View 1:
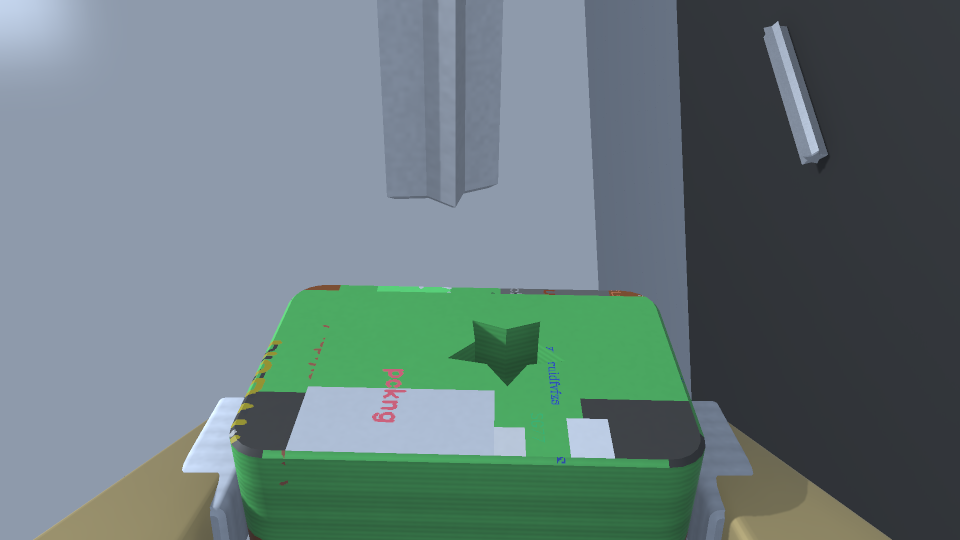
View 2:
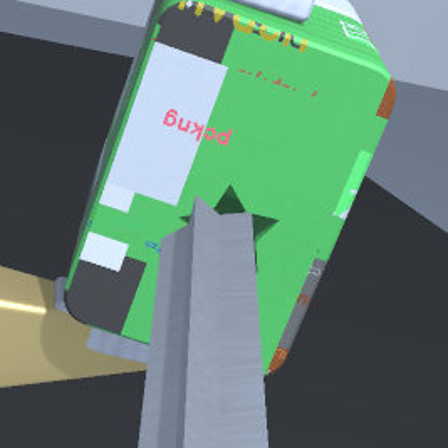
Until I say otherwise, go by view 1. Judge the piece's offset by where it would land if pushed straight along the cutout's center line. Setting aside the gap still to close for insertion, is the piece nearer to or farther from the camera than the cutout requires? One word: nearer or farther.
nearer
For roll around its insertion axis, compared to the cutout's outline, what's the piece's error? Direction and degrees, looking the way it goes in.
Counterclockwise 19°
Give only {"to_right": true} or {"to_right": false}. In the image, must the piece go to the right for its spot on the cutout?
{"to_right": true}
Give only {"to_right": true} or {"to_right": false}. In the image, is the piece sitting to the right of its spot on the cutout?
{"to_right": false}
